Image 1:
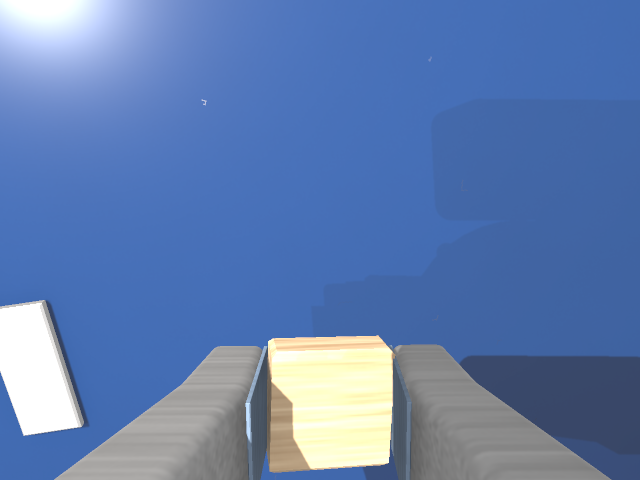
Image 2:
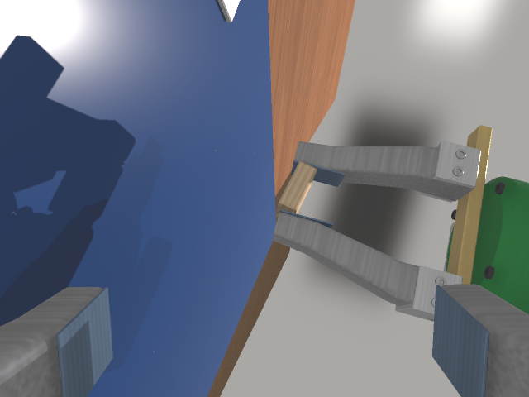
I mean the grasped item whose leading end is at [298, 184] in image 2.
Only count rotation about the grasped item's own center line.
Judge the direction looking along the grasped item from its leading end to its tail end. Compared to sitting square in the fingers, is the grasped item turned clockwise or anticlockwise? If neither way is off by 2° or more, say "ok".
clockwise
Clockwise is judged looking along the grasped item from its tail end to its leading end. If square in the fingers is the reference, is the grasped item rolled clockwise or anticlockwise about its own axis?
anticlockwise
